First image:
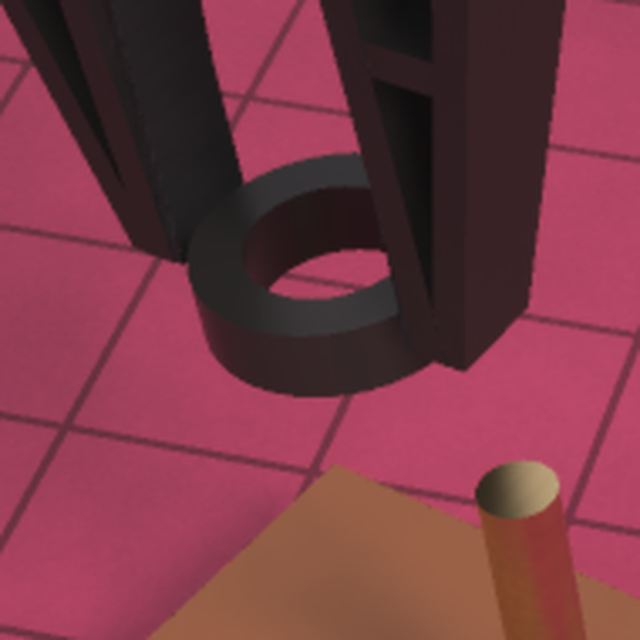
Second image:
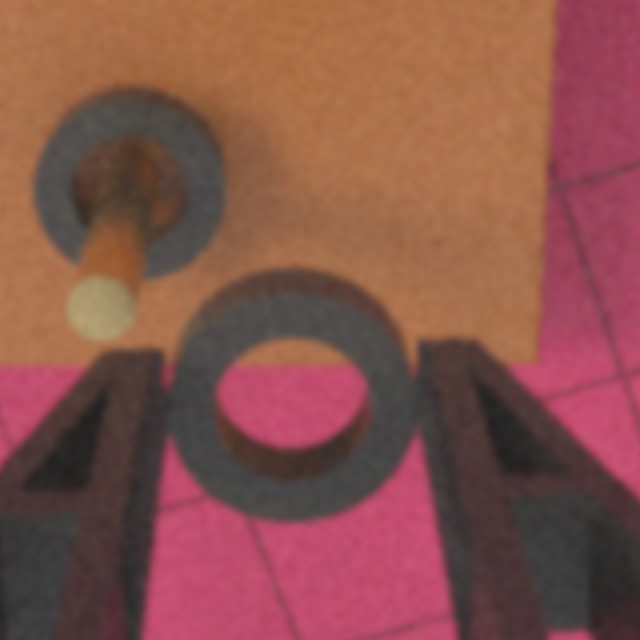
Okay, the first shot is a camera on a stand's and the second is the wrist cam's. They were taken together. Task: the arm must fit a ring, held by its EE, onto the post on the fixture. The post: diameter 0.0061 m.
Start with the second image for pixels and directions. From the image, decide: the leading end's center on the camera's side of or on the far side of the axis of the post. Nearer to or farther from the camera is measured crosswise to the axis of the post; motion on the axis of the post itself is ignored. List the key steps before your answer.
The second image: leading end at (291, 378), post at (101, 309)
The first image: leading end at (343, 305), post at (516, 489)
Let g be the gap along the axis, d the offset away from the second image's camera, and s the offset to the right in the second image
s ≈ 17.1 mm
In the second image it looks 2.2 mm out along the axis: 0.41 g + 0.91 d - 0.13 s = 2.2
In the first image it looks 15.6 mm out along the axis: 0.74 g + 0.42 d + 0.53 s = 15.6
Solving: g = 8.2 mm, d = 1.2 mm
Answer: Far side
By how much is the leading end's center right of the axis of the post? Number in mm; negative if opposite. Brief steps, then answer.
Leading end at (291, 378), post at (101, 309)
Gap along the axis ≈ 8.3 mm
Pushed straight on, it lands at (290, 338)
Its miss has a component of 190.9 px right
Scale that way ≈ 11.18 px/mm
Offset = 190.9 / 11.18 = 17.1 mm
Answer: 17.1
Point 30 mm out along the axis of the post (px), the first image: (452, 157)
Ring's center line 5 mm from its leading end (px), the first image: (331, 252)
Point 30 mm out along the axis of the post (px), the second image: (61, 475)
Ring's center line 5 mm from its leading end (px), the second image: (292, 405)
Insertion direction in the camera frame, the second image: [-0.03, -0.27, 0.96]
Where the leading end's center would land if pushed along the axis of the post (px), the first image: (363, 390)
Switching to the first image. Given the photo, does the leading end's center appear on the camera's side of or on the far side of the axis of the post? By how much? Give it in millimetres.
Far side, 14.3 mm
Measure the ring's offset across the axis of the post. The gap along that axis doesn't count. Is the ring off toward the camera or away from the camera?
away from the camera
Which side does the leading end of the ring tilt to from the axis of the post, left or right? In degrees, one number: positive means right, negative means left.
0
